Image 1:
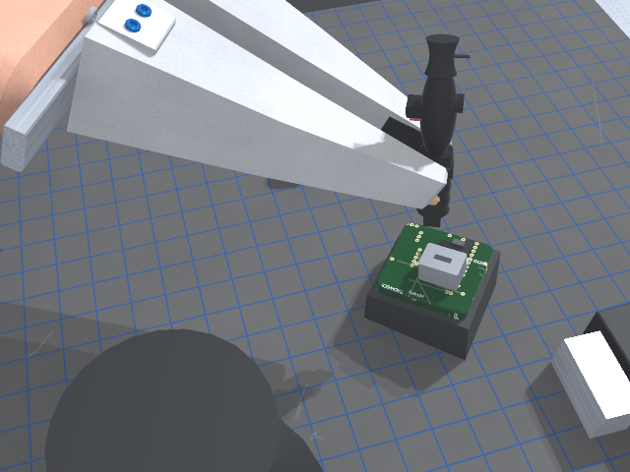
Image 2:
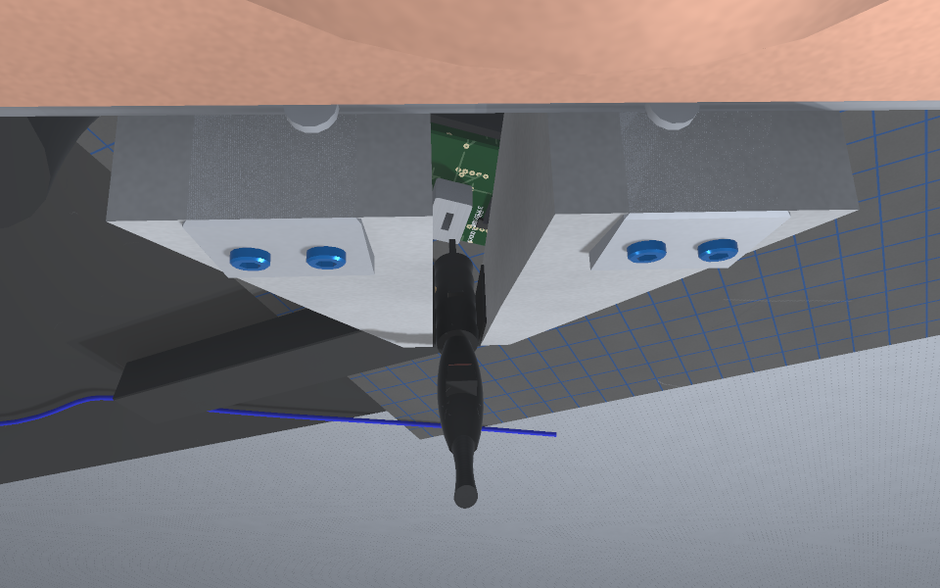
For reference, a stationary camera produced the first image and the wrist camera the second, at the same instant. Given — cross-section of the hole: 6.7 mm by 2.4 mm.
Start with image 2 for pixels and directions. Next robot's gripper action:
Swing the gripped part's rear end 3.3° left, pivoting on its leading end. Turn it 15.0° clockwise, as seen from its rear end. Move the gripped part 1.6 mm left and 4.7 mm farther from the camera. Then push it straight in.

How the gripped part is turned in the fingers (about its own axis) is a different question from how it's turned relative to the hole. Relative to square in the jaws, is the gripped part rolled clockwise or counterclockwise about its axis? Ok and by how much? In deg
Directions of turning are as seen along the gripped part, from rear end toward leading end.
0.0°
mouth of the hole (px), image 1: (442, 258)
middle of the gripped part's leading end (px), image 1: (431, 225)
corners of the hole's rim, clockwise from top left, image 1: (435, 253), (452, 258), (450, 263), (433, 258)
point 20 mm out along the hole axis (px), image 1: (444, 224)
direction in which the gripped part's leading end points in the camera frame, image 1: [0.08, 0.69, 0.72]
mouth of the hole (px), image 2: (447, 221)
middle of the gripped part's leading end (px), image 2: (452, 247)
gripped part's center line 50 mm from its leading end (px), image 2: (460, 391)
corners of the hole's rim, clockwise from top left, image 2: (446, 212), (454, 214), (448, 230), (440, 229)
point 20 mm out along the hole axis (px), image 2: (445, 266)
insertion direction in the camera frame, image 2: [0.00, -0.70, 0.71]
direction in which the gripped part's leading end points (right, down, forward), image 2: [-0.06, -0.71, 0.70]
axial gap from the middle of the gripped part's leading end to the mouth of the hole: 17.0 mm
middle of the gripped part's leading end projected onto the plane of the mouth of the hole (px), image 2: (453, 209)
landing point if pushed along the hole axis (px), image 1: (430, 254)
